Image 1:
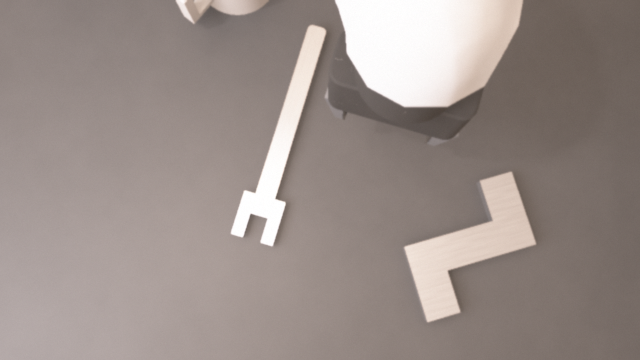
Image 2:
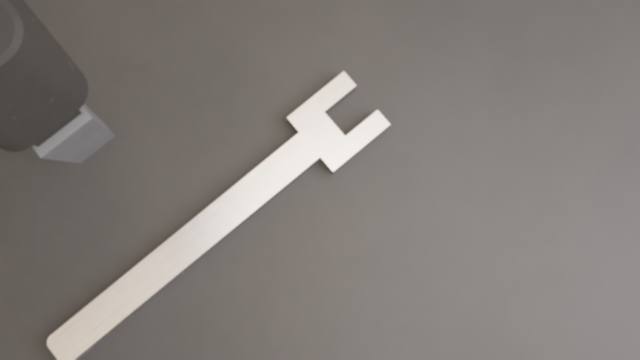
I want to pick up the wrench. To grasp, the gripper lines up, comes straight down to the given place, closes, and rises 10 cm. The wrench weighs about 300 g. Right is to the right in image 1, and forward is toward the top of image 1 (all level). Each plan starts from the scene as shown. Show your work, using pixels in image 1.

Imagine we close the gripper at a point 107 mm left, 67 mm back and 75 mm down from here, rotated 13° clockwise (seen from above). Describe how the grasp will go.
Open fingertips: [227, 197] and [289, 233]
Their height above the table: 6 mm
Way in: clear.
The fingers overlap it by 4 mm from their tips.
Width at the pads: 41 mm
Once gripped, the pads press on it about 10° from head-on.
Weight: about 300 g
Center of mass: [283, 141], 70 mm horizontally from the middle of where it's gripped
That's more twist than the pads can resist.
Answer: It swings in the fingers, since they grip too far from its center of mass.

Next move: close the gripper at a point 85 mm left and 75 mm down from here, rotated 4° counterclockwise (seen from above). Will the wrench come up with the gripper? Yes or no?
Open fingertips: [249, 133] and [318, 149]
Their height above the table: 7 mm
Way in: clear.
The fingers overlap it by 3 mm from their tips.
Width at the pads: 17 mm
Once gripped, the pads press on it head-on.
Weight: about 300 g
Center of mass: [283, 141], 0 mm horizontally from the middle of where it's gripped
The pads can hold that.
Answer: Yes
